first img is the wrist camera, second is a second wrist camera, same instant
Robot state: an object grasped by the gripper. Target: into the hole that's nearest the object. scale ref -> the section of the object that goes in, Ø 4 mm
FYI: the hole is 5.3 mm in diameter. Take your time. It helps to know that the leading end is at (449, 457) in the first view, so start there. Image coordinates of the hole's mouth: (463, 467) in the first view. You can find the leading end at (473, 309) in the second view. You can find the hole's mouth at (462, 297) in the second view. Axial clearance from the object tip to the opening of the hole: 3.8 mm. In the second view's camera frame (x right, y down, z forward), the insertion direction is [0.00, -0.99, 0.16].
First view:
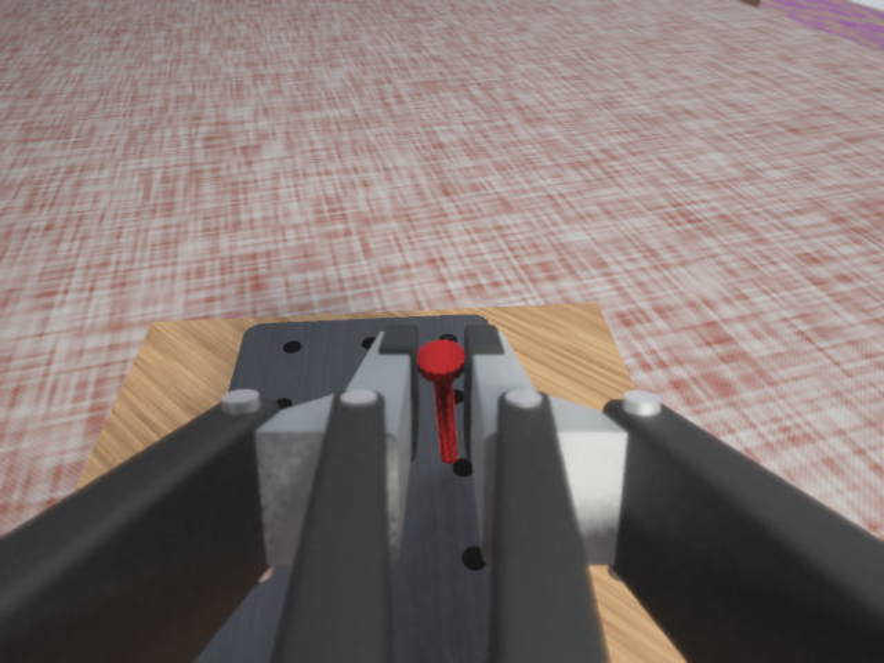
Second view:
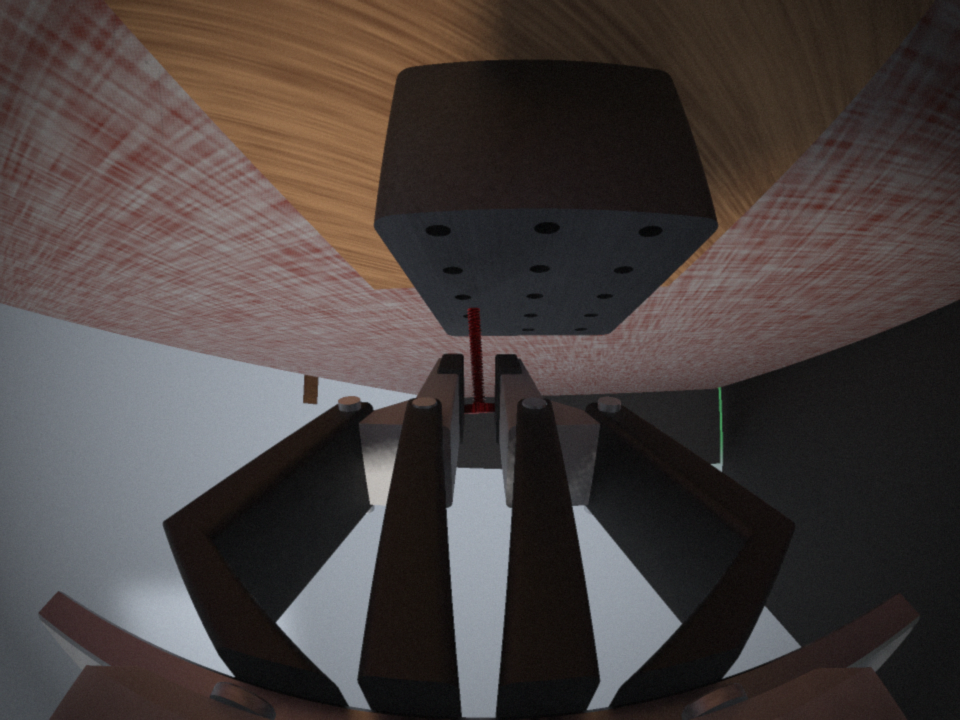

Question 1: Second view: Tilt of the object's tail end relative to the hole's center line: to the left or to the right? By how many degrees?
4° right
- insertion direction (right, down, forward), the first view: [0.00, 0.75, 0.66]
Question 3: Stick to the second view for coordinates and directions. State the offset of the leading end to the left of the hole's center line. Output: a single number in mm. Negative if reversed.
-3.4
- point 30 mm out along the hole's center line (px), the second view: (461, 394)
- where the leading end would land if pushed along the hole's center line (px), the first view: (449, 467)
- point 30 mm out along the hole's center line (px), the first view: (467, 376)
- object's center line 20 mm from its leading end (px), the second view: (477, 373)
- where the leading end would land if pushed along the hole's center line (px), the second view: (473, 297)
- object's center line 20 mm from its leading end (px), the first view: (444, 397)
